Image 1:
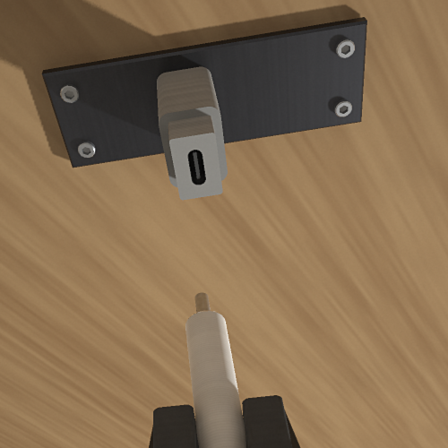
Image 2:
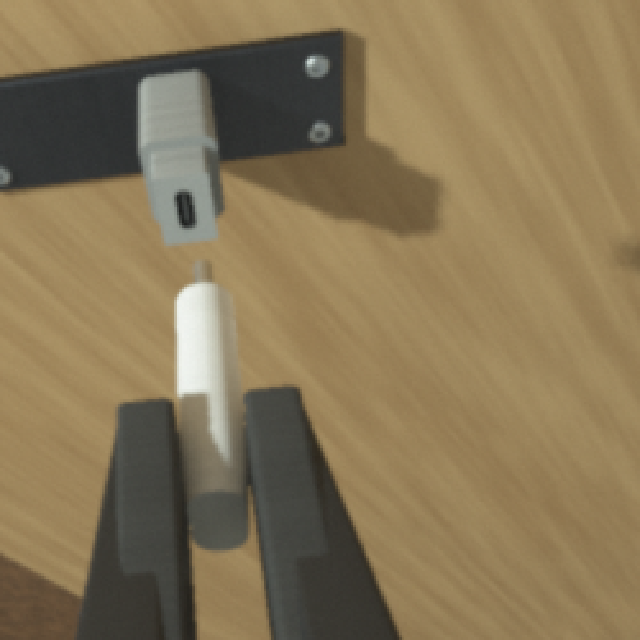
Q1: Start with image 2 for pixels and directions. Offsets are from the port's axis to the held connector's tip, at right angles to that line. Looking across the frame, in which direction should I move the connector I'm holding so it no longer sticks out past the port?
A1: To the left.
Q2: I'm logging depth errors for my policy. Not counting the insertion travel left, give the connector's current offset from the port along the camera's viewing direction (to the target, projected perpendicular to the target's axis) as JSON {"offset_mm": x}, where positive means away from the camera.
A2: {"offset_mm": -12.5}
